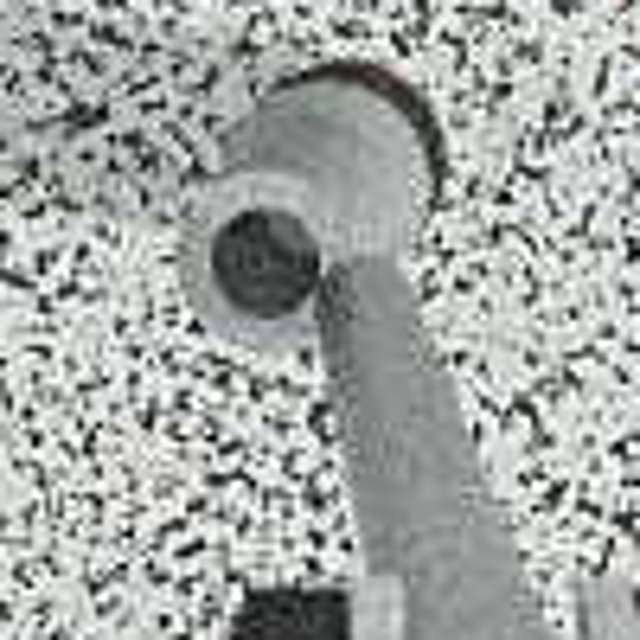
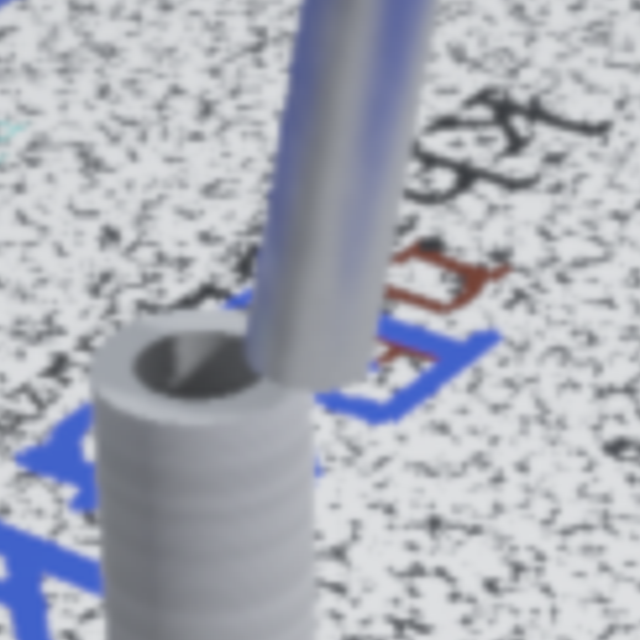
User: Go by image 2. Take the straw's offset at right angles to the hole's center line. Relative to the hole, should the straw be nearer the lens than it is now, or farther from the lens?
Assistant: Farther

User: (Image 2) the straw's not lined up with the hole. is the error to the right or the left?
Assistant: to the right

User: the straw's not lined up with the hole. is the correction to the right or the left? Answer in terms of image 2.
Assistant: to the left

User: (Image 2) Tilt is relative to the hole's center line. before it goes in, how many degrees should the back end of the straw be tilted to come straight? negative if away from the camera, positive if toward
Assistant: -3°

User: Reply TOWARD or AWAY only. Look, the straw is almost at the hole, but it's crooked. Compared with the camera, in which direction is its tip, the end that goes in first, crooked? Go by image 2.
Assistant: AWAY

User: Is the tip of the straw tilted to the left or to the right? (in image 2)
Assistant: The tip is tilted to the left.
